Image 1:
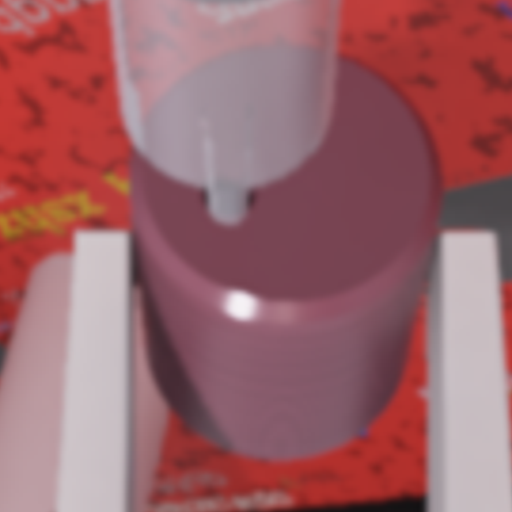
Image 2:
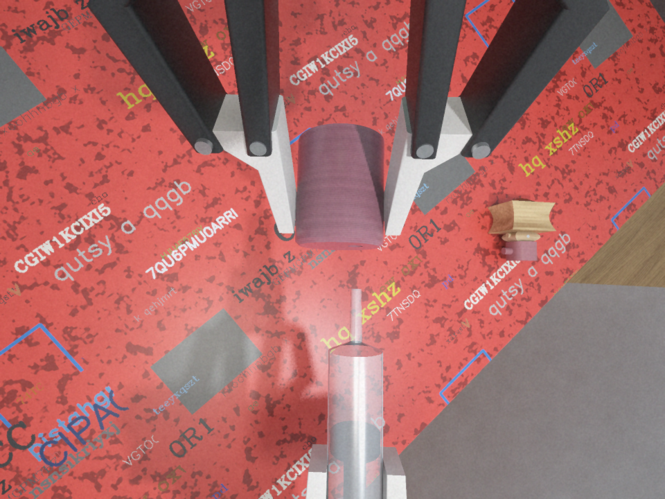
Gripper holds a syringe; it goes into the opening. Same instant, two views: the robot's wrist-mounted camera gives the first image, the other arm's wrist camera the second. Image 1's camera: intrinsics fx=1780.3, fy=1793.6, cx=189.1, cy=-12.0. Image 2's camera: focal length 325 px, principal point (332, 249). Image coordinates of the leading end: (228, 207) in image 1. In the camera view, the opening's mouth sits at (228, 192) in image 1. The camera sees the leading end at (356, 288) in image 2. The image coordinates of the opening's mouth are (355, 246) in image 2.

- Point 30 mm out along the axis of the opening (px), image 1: (229, 44)
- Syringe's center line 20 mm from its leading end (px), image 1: (227, 103)
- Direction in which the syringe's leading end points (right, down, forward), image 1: [0.03, 0.57, 0.82]
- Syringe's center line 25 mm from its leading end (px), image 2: (355, 360)
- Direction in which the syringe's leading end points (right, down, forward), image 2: [0.01, -1.00, 0.09]
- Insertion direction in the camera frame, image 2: [0.02, -1.00, 0.09]
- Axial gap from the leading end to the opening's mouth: 16.3 mm
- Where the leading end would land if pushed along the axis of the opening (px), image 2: (356, 243)
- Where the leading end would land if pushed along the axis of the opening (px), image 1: (228, 279)

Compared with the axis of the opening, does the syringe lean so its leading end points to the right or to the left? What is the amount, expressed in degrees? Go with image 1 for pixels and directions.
1° right

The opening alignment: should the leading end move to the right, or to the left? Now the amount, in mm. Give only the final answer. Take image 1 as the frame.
0.0 mm

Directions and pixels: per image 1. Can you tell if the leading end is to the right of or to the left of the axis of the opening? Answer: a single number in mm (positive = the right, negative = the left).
0.0

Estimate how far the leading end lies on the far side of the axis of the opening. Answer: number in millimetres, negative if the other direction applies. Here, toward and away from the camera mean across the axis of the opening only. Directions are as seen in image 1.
-10.4

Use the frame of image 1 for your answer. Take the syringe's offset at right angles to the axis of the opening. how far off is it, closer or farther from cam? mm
closer, 10.4 mm
